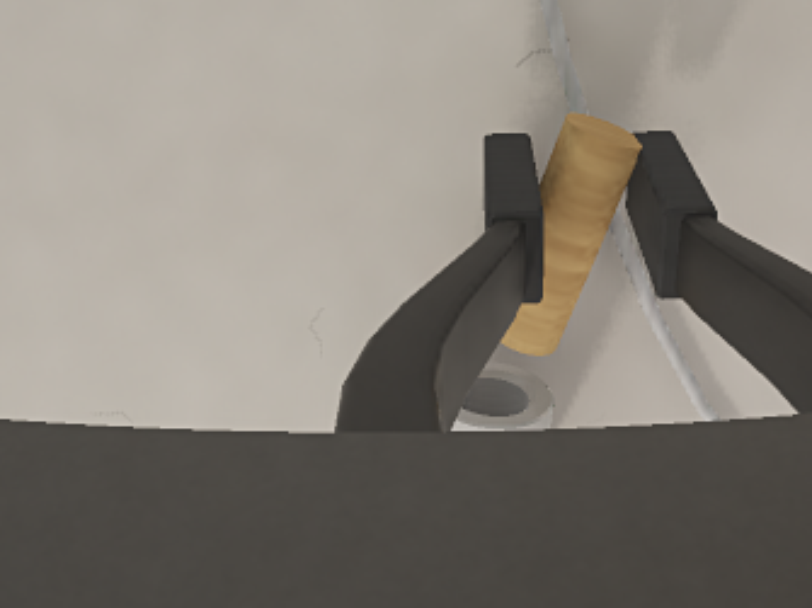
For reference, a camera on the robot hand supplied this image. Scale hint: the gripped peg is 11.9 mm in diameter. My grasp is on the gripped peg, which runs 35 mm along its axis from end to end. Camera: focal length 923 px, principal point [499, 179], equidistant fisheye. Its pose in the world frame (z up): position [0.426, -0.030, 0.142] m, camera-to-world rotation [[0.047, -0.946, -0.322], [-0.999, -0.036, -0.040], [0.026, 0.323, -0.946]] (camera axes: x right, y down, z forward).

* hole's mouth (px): [491, 391]
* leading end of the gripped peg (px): [521, 333]
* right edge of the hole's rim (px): [529, 396]
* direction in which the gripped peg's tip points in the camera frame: [-0.33, 0.89, 0.32]
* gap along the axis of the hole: 10.4 mm
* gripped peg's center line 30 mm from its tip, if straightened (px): [543, 151]
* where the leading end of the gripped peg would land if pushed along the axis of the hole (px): [514, 389]

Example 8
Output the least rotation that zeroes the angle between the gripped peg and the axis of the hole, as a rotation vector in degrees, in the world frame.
[0, 1, 14]

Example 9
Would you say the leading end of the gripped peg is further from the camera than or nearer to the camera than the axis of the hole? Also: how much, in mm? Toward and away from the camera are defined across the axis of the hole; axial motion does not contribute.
further, 1.5 mm

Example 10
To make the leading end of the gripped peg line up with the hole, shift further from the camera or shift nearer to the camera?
nearer

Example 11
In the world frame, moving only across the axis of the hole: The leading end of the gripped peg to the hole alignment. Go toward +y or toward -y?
+y

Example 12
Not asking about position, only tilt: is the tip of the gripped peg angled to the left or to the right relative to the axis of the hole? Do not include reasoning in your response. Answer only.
left

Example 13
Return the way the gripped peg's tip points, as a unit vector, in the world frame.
[-0.96, 0.29, -0.02]

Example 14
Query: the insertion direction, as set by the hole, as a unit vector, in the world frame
[-1.00, 0.05, 0.00]

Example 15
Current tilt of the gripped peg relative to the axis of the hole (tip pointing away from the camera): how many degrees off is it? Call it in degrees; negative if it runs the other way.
0

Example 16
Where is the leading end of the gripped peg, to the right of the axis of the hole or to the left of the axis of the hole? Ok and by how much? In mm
right, 3.6 mm

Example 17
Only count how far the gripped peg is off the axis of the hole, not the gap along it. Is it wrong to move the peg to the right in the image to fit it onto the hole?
Yes
